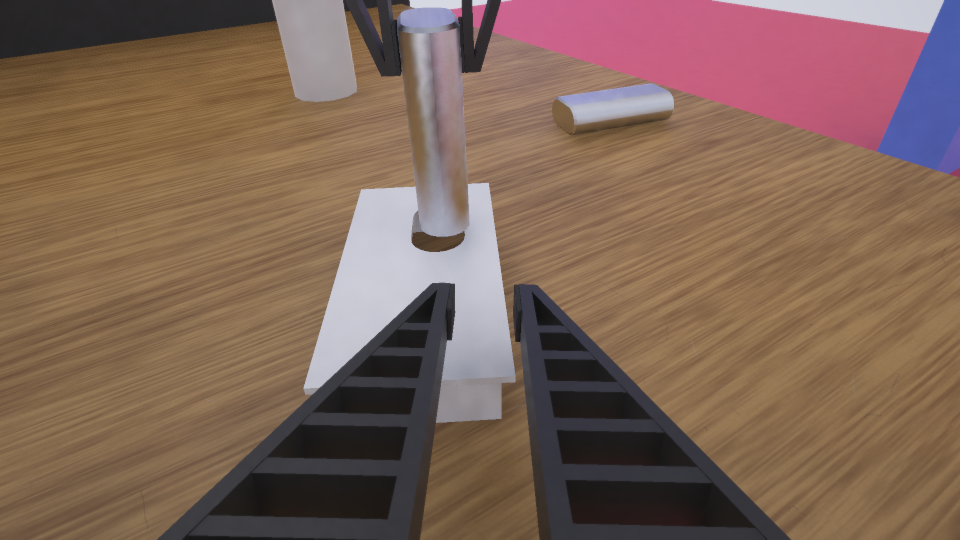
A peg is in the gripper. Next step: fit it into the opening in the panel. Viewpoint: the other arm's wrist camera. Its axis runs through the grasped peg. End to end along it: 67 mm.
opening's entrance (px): x=438, y=226
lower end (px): x=443, y=215
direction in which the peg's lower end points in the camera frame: [0.03, 0.81, 0.59]
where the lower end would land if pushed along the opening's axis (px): x=444, y=225
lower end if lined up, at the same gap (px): x=437, y=217
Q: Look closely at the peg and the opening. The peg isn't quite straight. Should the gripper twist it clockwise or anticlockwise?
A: clockwise
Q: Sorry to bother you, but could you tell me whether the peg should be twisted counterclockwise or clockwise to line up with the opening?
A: Clockwise
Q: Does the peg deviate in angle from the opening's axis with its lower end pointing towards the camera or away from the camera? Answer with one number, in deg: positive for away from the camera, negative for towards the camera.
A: 0
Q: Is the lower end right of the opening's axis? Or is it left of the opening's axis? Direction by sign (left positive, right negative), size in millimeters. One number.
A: -2
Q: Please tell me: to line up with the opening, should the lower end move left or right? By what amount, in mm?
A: left, 2 mm
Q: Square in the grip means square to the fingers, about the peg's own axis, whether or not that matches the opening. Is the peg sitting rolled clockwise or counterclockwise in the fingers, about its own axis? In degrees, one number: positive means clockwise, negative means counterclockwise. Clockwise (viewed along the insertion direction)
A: -4
